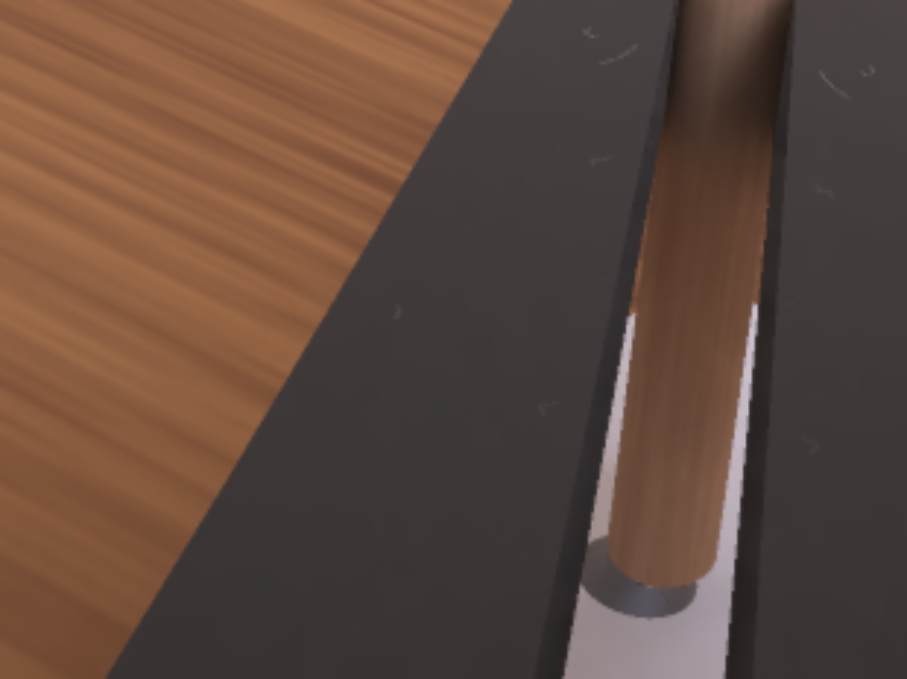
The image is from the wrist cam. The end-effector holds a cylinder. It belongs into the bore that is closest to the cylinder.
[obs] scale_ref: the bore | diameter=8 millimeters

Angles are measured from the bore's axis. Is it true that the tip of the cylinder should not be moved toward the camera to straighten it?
No
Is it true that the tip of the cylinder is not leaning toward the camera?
Yes
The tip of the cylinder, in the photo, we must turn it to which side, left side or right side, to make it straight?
left
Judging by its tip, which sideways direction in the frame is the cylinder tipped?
Right
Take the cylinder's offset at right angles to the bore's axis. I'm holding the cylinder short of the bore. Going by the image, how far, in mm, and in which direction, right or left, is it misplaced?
1 mm, right
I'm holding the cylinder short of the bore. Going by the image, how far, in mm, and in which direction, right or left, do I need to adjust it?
1 mm, left
